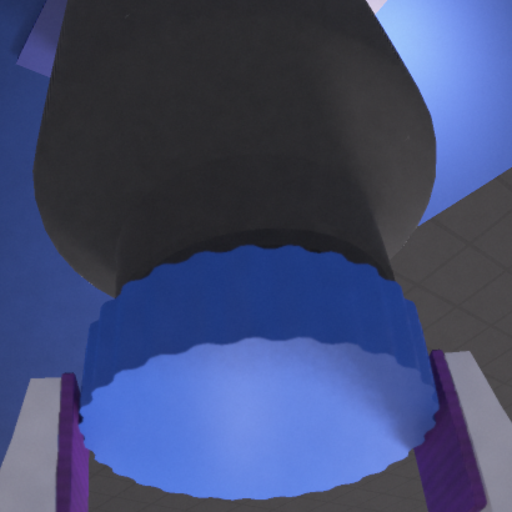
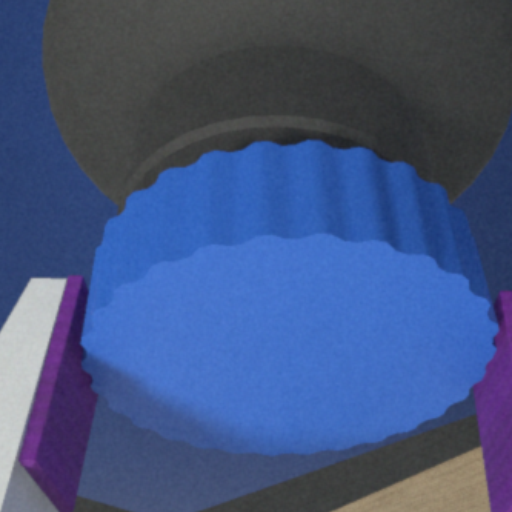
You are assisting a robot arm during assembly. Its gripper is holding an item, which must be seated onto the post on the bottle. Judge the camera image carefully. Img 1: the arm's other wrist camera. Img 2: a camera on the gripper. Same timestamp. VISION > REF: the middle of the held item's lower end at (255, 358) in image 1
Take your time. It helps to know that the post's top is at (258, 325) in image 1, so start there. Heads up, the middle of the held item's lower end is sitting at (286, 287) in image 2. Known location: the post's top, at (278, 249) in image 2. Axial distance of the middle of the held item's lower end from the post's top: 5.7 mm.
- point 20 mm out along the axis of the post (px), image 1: (274, 457)
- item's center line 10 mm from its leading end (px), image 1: (258, 426)
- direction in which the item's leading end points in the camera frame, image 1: [0.04, -0.79, 0.61]
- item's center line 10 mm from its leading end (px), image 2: (289, 358)
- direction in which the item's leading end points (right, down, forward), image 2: [-0.04, -0.81, 0.58]
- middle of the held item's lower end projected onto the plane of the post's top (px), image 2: (286, 251)
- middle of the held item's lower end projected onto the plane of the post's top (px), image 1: (250, 324)
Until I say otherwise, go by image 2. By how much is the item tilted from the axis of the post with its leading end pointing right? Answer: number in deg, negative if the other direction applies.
-3
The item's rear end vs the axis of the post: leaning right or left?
right
